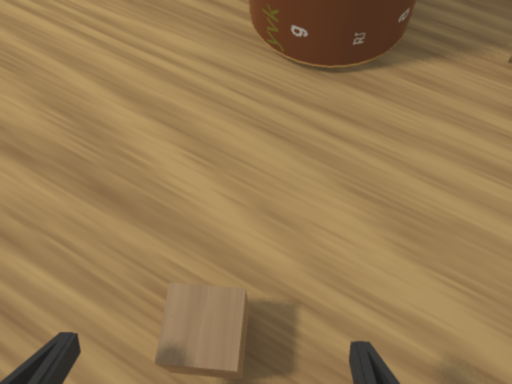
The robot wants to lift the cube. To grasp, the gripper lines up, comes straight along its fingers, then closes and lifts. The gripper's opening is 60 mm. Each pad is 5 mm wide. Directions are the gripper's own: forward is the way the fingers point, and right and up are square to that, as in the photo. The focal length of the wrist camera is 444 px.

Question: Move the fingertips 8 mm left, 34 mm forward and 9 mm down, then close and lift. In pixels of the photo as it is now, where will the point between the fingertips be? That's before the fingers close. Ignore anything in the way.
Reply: (201, 291)

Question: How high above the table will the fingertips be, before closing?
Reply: 17 mm

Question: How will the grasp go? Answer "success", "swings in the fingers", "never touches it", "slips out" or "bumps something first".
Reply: success
